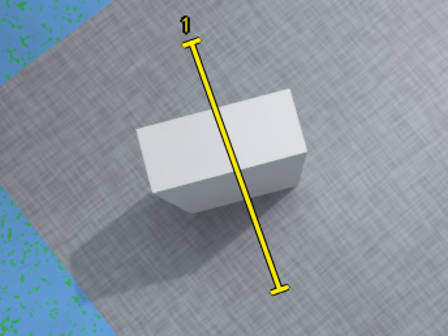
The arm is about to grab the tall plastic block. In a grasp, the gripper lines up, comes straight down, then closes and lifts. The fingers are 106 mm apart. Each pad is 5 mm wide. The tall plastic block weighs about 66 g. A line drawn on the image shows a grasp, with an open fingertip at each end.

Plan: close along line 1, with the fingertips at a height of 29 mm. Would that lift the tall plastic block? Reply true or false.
true
